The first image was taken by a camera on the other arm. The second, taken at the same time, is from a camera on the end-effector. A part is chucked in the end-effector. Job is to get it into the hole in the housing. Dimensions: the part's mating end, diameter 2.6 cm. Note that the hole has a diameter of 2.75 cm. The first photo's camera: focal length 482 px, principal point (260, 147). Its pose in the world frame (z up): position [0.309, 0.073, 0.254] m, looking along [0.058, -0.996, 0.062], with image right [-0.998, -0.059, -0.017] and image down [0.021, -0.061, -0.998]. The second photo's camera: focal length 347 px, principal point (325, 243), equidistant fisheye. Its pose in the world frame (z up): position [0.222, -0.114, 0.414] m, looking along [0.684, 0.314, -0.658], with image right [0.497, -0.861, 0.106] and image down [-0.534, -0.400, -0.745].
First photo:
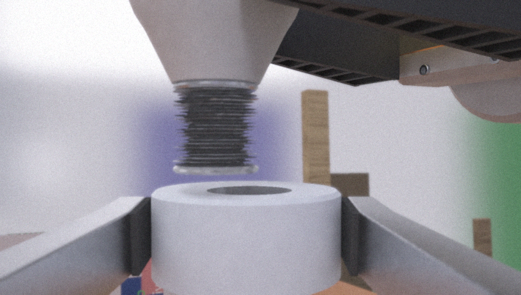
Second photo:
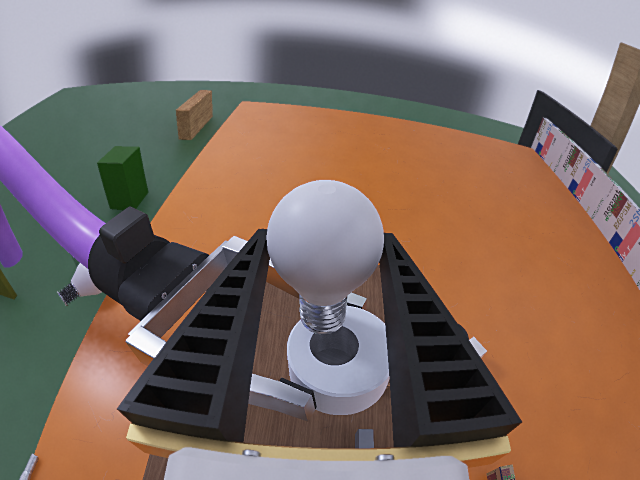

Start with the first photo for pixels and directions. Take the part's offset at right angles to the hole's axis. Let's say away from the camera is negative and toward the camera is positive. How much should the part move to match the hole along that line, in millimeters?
-12 mm
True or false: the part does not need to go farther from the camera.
False
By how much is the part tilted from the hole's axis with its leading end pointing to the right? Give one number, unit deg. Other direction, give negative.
0.0
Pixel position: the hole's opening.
(249, 190)
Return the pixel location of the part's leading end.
(216, 172)
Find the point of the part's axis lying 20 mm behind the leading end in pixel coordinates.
(216, 104)
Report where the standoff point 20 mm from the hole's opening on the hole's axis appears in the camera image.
(249, 127)
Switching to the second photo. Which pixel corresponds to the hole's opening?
(334, 344)
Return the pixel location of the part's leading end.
(322, 317)
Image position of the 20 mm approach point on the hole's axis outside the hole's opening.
(336, 323)
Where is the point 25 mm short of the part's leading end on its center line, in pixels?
(323, 287)
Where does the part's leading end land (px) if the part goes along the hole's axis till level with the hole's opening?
(322, 324)
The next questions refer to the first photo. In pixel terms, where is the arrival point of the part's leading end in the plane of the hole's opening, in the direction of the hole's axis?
(216, 194)
